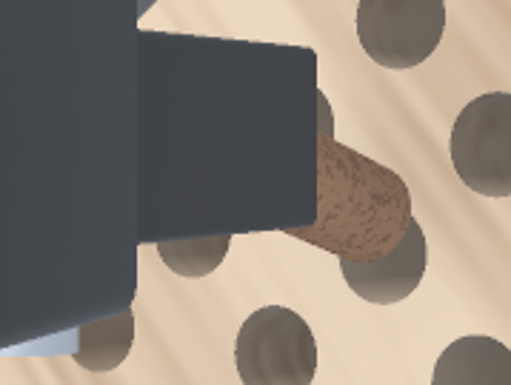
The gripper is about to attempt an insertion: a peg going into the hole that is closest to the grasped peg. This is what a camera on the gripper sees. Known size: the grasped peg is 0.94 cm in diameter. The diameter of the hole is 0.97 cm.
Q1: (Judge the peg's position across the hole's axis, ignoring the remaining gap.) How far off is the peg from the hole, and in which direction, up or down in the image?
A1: 3.8 mm up

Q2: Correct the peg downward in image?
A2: Yes

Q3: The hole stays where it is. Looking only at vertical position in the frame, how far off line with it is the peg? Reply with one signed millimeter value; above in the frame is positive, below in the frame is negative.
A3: +3.8 mm

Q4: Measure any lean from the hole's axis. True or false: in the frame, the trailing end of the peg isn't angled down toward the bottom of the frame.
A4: True
